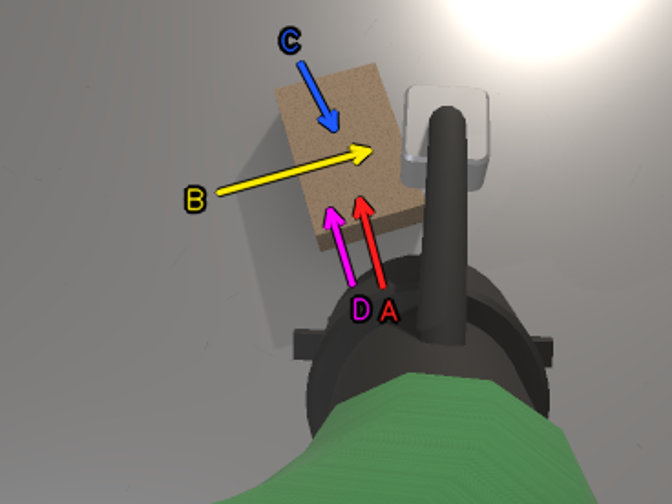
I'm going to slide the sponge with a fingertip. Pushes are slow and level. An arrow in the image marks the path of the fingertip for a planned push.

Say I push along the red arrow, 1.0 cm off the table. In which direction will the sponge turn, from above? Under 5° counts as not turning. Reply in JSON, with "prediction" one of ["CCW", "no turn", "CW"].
{"prediction": "no turn"}
